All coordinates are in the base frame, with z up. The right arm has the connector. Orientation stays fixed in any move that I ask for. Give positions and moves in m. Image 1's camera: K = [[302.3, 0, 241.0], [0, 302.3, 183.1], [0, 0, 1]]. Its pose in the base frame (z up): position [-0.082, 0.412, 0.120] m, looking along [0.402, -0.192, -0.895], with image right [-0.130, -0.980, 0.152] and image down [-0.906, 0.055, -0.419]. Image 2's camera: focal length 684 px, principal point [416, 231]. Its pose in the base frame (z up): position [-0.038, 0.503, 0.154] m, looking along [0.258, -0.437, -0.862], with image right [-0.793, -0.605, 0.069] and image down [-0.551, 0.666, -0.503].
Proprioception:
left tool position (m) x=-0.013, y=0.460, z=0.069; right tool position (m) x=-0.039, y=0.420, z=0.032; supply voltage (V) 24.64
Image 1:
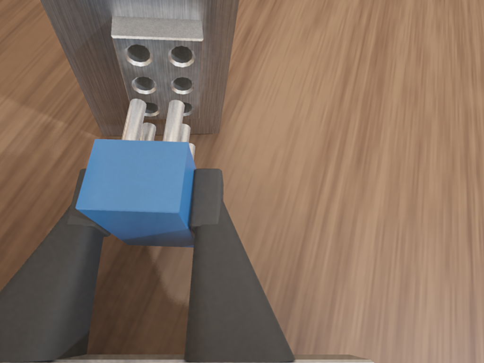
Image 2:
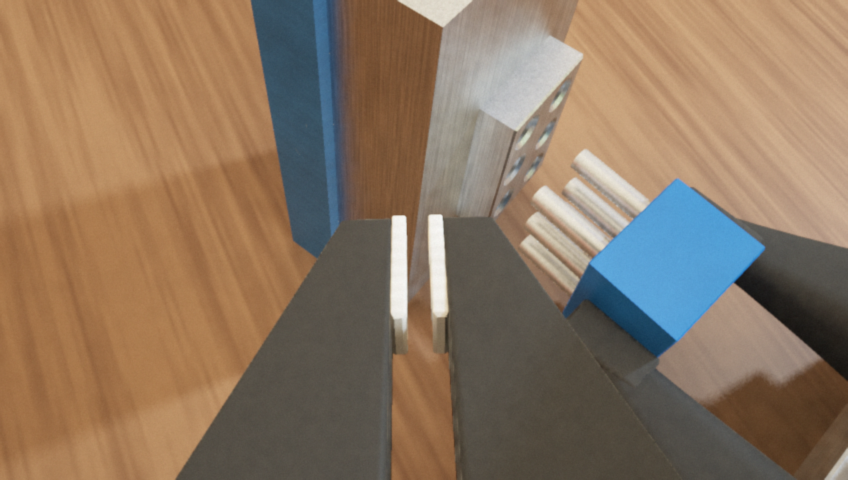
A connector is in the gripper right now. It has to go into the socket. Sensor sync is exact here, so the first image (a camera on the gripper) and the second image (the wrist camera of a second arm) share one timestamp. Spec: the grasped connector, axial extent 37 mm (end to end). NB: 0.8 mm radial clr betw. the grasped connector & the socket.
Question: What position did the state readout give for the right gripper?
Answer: x=-0.039, y=0.420, z=0.032
